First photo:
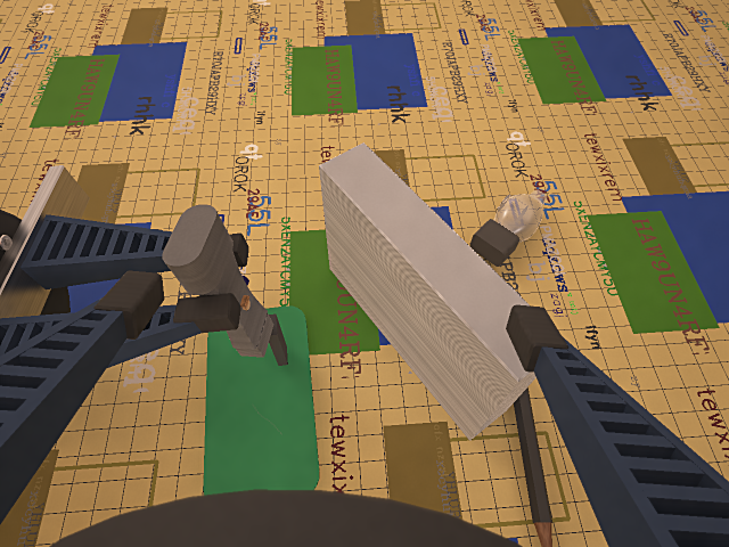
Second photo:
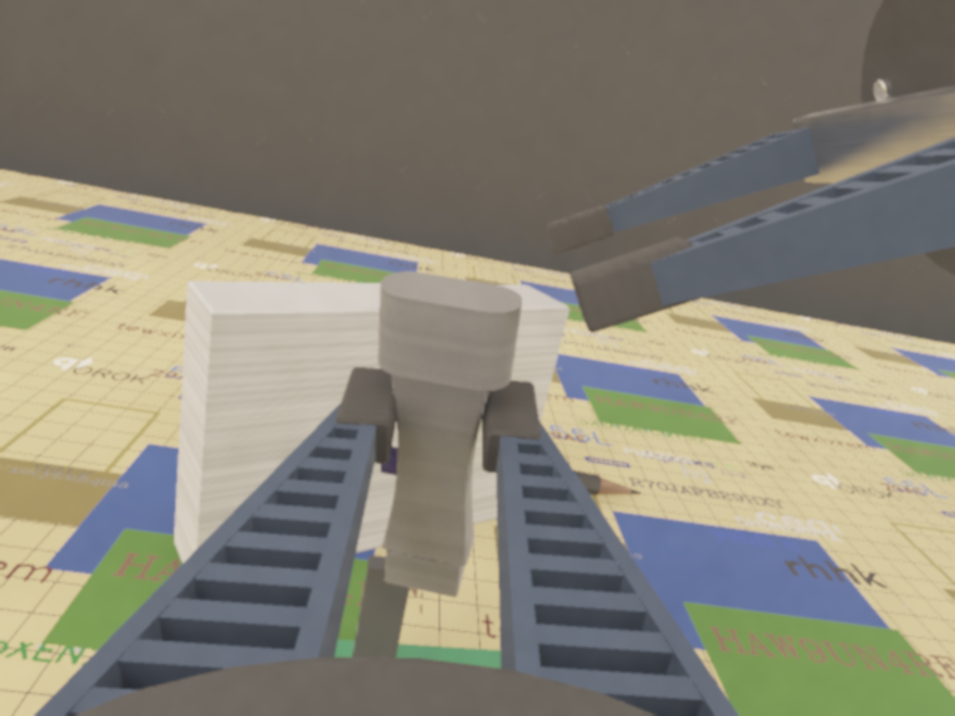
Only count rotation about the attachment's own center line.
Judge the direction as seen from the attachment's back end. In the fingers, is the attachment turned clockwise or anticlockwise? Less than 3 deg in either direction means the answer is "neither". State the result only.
clockwise
